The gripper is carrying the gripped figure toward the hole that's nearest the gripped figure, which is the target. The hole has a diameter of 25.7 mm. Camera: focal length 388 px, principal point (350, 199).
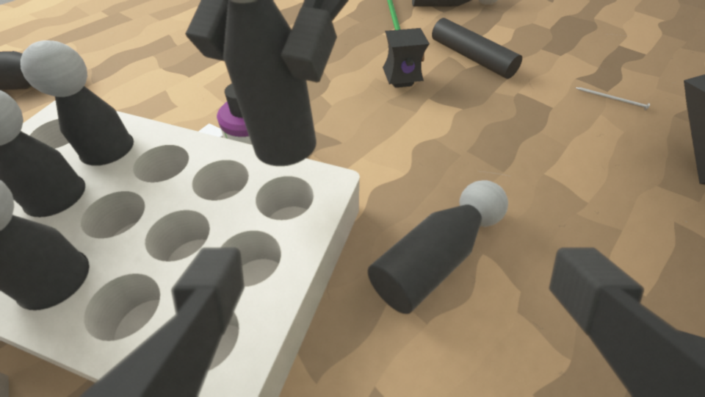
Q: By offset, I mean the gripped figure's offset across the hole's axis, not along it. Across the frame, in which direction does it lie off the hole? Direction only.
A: right
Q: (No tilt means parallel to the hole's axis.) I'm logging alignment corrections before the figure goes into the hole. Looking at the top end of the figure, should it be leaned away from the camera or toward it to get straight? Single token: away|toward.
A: toward
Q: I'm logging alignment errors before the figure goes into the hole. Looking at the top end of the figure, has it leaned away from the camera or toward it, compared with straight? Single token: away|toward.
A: away
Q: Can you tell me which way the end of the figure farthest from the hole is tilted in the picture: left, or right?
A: Left
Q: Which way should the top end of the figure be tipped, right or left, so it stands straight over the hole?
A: It should be tipped right.
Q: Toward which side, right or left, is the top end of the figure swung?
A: left
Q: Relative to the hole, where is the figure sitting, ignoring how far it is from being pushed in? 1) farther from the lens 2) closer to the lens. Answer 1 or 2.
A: 1
